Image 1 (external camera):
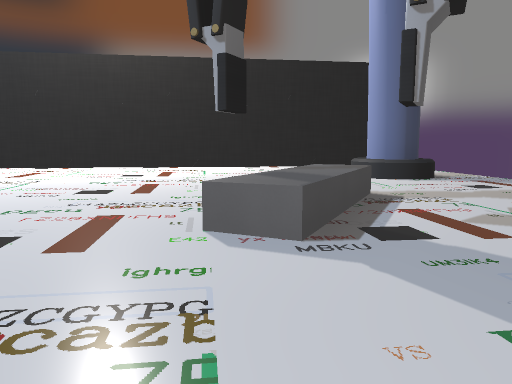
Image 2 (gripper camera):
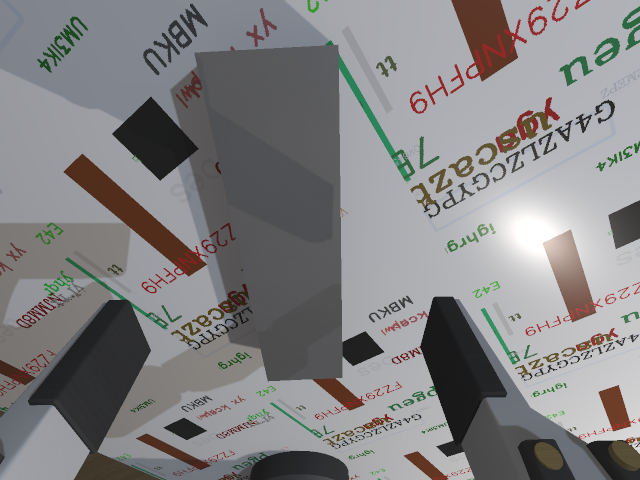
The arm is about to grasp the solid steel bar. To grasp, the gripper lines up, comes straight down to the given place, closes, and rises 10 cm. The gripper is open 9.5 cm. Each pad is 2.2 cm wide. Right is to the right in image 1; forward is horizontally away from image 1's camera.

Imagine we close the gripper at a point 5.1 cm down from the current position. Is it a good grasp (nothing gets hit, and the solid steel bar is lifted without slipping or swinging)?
Yes
